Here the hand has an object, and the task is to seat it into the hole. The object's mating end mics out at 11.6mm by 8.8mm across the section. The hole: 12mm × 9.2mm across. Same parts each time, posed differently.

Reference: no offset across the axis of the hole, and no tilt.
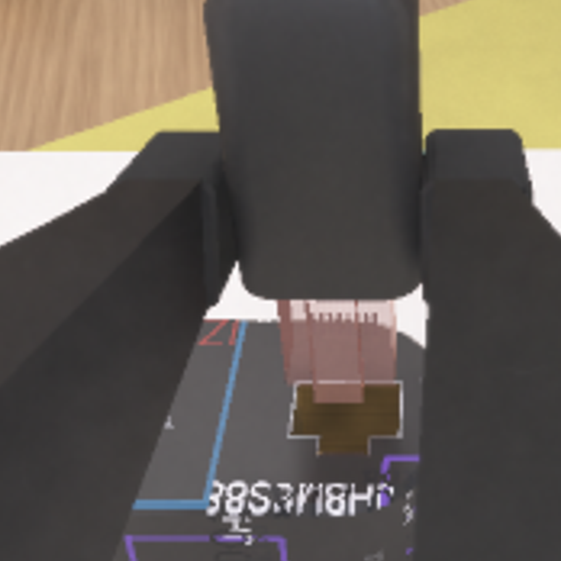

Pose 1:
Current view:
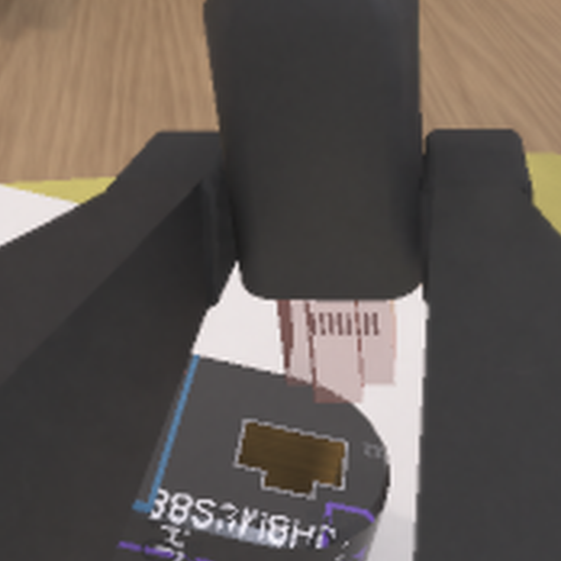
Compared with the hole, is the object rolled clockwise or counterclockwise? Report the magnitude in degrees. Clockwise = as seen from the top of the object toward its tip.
0°

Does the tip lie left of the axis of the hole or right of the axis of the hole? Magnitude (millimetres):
Right, 2.5 mm

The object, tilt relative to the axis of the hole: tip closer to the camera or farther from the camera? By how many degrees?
Farther, 15°

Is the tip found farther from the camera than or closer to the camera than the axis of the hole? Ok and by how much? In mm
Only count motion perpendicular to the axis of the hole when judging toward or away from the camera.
Closer, 1.2 mm

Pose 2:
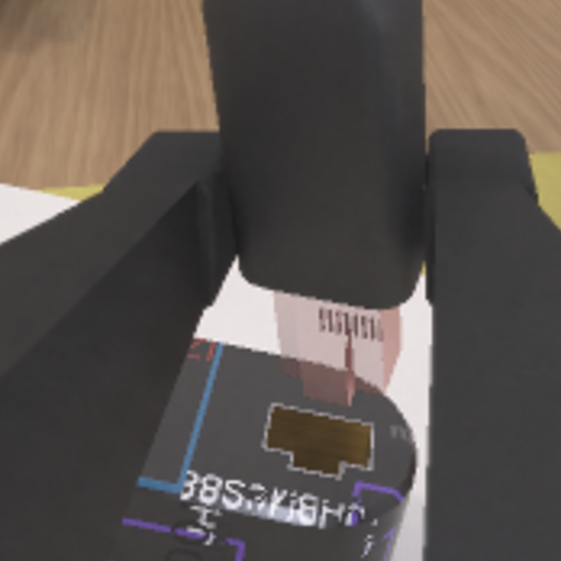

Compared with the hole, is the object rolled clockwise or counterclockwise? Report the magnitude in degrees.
Clockwise, 14°

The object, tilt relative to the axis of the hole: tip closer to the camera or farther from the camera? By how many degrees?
Farther, 15°

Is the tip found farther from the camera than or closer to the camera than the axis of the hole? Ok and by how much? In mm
Closer, 2.7 mm

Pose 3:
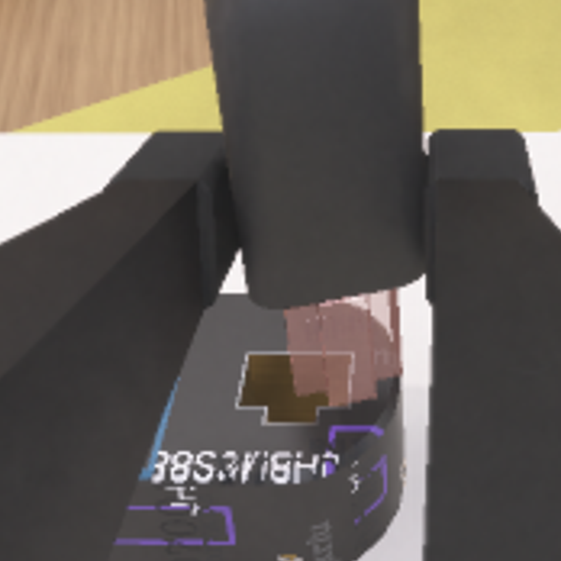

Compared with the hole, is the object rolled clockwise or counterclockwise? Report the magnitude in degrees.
Counterclockwise, 14°

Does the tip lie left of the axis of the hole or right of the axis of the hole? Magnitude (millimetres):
Right, 5.6 mm

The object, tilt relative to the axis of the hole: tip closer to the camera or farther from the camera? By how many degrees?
Closer, 1°

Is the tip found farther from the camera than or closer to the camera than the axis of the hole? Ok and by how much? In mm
Closer, 2.6 mm

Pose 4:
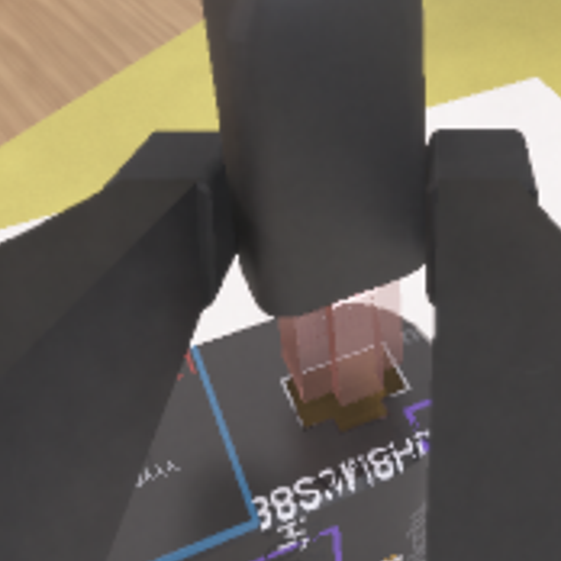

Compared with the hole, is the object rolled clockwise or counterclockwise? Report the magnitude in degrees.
Counterclockwise, 1°

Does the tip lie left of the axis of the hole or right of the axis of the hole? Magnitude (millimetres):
0.0 mm

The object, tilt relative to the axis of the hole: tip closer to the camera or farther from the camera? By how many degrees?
Farther, 2°

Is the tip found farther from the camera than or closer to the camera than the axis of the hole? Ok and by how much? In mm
Farther, 0.1 mm

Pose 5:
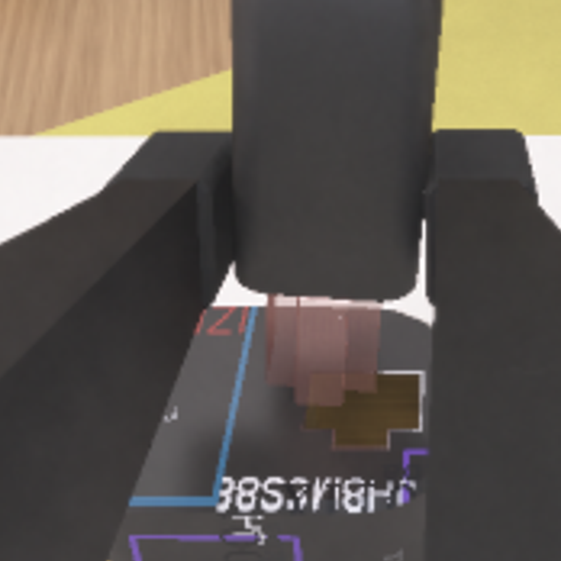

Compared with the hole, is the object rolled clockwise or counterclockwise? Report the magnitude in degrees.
0°

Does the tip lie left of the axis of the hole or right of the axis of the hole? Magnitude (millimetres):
Left, 4.1 mm

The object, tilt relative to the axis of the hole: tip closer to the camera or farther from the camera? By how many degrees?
Closer, 2°

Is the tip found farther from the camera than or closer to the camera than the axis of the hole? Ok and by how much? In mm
Farther, 3.8 mm

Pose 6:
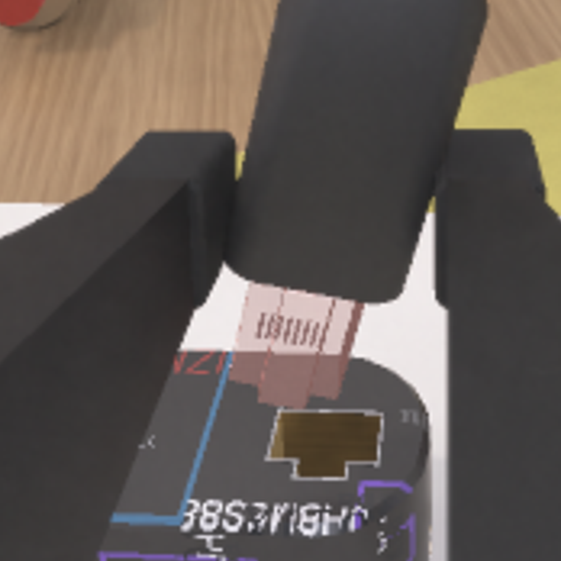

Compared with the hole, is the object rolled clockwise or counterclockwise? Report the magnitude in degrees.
Counterclockwise, 5°

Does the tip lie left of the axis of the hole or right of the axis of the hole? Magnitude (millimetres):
Left, 4.0 mm

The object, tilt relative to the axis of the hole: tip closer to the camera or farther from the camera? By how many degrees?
Farther, 3°

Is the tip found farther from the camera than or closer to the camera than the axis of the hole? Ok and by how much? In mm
Closer, 2.0 mm

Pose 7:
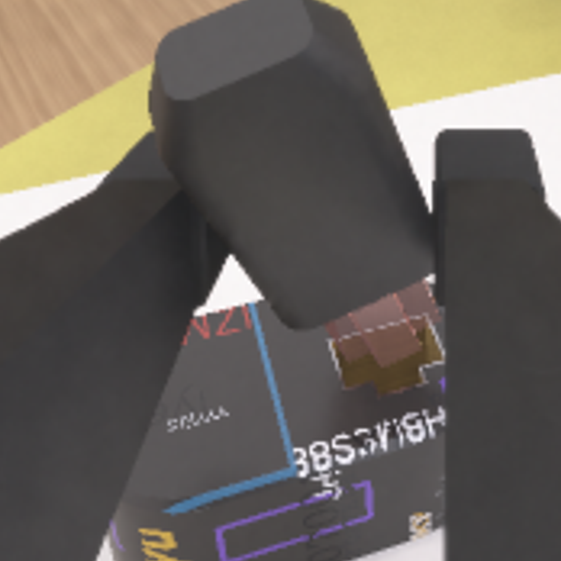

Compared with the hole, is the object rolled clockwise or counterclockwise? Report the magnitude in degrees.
0°

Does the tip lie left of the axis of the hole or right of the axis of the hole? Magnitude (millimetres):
Right, 0.1 mm

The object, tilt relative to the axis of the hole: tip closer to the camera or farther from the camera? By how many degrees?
Farther, 19°

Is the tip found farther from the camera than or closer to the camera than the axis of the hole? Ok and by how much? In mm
Closer, 0.1 mm
